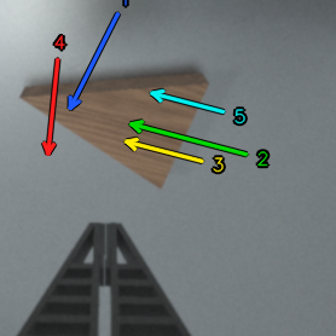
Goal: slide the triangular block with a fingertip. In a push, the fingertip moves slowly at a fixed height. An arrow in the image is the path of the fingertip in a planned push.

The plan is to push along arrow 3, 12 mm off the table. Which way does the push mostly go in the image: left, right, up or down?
left

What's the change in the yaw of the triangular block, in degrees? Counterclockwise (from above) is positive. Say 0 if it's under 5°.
-21
